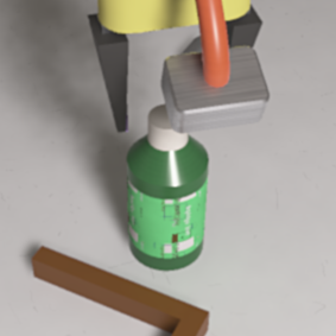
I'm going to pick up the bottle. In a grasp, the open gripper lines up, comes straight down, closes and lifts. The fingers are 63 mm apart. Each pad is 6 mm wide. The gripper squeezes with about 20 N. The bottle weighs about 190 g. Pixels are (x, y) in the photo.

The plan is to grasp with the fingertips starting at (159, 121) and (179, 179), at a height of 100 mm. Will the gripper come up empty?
No.
